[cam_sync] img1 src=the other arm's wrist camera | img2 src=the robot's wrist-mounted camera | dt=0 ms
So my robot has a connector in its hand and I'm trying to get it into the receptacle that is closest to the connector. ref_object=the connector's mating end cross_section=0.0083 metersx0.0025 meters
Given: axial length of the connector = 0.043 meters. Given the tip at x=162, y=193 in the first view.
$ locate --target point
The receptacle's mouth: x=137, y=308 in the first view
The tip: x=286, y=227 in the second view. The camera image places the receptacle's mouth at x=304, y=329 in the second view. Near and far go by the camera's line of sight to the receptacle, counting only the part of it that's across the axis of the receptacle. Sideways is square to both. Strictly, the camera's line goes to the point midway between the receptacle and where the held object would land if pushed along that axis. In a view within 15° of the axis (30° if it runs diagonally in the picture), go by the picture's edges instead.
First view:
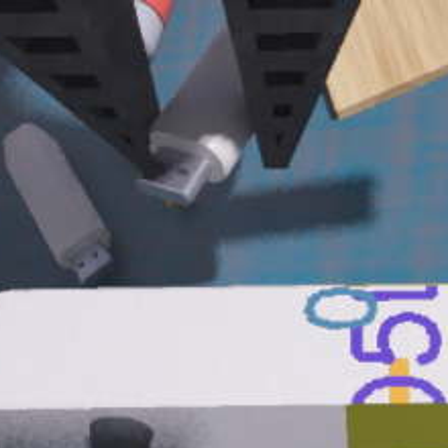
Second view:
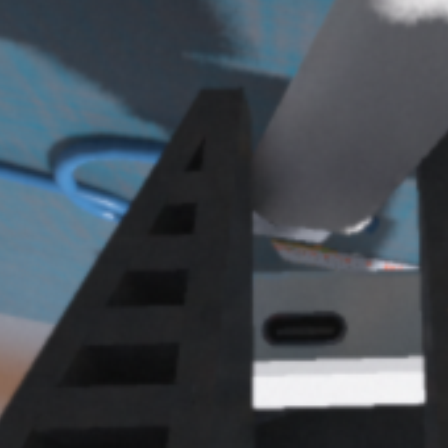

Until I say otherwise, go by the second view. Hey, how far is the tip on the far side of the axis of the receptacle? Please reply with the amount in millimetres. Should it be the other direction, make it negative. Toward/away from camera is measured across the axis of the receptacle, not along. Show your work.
The second view: tip at x=286, y=227, receptacle at x=304, y=329
The first view: tip at x=162, y=193, receptacle at x=137, y=308
Let g be the gap along the axis, d the offset away from the second view's camera, and s the offset to the right in the second view
s ≈ 0.9 mm
In the second view it looks 9.9 mm out along the axis: 0.32 g + 0.95 d - 0.01 s = 9.9
In the first view it looks 15.5 mm out along the axis: 0.82 g - 0.57 d + 0.06 s = 15.5
Solving: g = 21.1 mm, d = 3.3 mm
Answer: 3.3

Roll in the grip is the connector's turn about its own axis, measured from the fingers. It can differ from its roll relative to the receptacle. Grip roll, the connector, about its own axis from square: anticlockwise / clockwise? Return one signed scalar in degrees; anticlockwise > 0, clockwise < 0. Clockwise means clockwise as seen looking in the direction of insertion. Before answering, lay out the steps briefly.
Across its tip, its midline runs from x=244, y=221 to x=326, y=232
Square in the fingers, that would run from x=244, y=221 to x=326, y=232
So it's rolled about 0°
Answer: 0

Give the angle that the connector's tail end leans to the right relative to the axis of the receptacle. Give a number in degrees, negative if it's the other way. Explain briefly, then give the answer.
Tip at x=286, y=227
30 mm back along its center line: x=407, y=50
If it were straight, that would be at x=238, y=39
The difference has a component of 161.8 px to the right
At about 14.74 px/mm, that's 161.8 / 14.74 = 11.0 mm
Its tail end leans asin(11.0 / 30) = 22° that way, so its tip points to the left
Answer: 22

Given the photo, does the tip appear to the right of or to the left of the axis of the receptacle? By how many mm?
0.9 mm right

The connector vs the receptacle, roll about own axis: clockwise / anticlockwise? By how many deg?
0 degrees

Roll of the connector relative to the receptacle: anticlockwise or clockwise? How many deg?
0 degrees

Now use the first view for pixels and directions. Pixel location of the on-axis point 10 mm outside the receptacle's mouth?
x=146, y=241

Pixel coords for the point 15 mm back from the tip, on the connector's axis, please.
x=211, y=118

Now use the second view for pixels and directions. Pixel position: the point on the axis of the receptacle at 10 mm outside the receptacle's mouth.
x=296, y=299

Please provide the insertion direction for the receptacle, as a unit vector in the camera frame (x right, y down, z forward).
[0.00, 0.42, 0.91]

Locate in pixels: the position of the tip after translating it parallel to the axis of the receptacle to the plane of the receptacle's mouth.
x=305, y=301

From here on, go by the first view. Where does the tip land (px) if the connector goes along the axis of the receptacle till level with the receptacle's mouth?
x=146, y=325

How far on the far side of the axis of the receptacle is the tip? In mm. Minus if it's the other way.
3.1

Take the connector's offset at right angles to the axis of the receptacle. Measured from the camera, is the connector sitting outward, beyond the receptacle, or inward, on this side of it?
Outward
